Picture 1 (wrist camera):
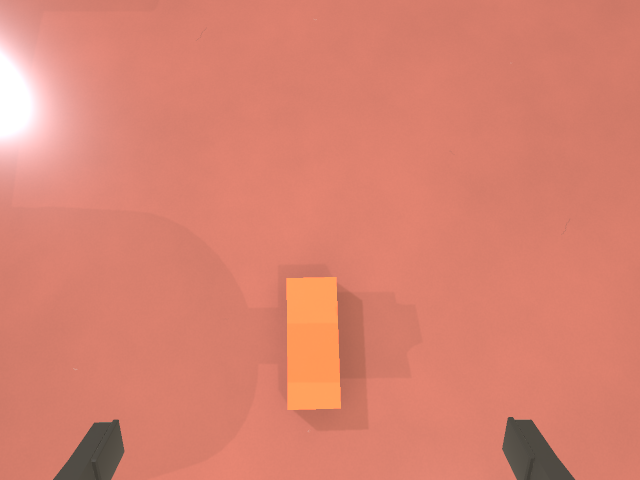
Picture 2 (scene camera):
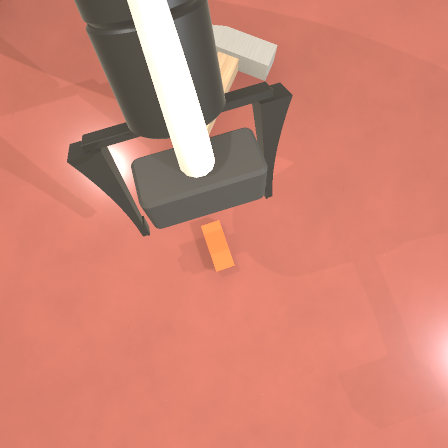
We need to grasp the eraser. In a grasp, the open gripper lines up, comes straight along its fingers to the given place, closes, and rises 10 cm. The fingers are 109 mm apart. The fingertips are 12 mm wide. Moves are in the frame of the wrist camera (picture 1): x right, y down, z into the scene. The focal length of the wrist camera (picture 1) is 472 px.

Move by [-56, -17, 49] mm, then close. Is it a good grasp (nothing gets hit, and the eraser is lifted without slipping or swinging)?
No.
